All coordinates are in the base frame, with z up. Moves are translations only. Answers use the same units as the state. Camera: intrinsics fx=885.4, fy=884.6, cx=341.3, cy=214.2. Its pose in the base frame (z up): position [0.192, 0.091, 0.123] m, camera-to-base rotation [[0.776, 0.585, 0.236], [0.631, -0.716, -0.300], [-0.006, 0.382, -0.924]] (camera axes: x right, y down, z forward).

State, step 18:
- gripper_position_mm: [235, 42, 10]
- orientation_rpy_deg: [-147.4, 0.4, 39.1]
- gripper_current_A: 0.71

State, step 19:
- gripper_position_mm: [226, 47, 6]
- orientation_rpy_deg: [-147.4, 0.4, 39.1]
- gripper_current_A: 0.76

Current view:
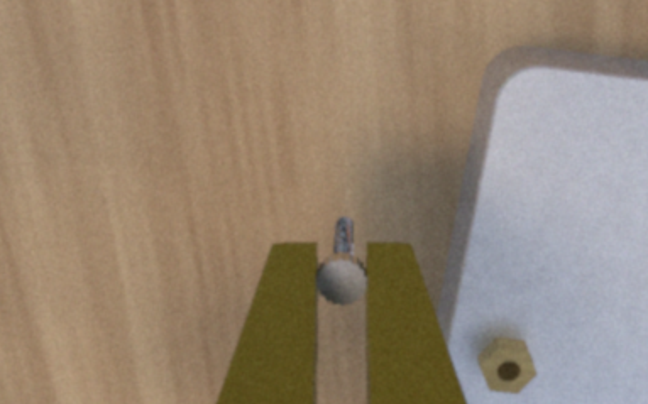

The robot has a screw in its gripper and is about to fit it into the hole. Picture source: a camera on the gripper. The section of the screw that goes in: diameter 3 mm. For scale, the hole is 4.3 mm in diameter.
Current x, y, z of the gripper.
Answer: [226, 47, 6]
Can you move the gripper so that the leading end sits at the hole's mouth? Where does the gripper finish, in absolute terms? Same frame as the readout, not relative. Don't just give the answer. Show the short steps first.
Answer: Now at [226, 47, 6]
Move by [41, -4, -3]
x: 226 + 41 = 267
y: 47 - 4 = 43
z: 6 - 3 = 3
Final answer: [267, 43, 3]
